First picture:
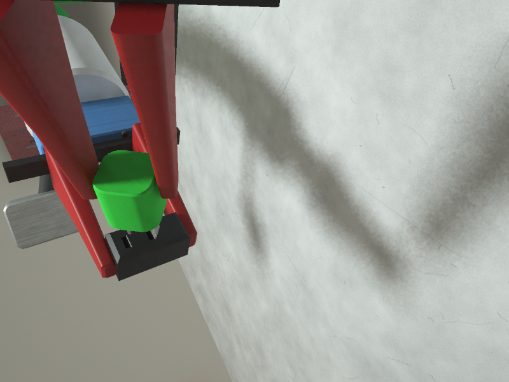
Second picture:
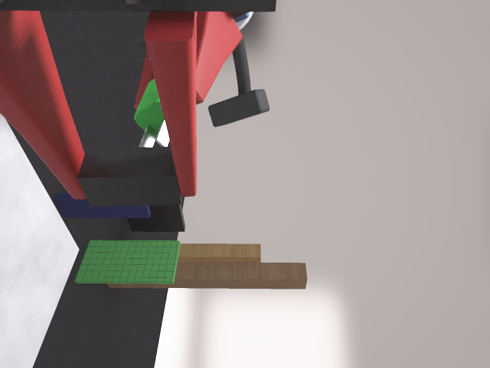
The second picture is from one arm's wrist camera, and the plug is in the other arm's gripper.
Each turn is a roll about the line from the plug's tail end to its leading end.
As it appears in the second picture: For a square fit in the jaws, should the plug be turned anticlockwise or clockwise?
clockwise
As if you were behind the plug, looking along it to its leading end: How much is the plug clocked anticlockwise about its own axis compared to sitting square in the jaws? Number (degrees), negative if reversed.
-8.7
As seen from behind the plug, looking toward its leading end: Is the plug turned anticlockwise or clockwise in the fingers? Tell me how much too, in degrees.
8.7° clockwise
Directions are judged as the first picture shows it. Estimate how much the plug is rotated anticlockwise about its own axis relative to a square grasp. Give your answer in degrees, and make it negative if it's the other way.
-8.7
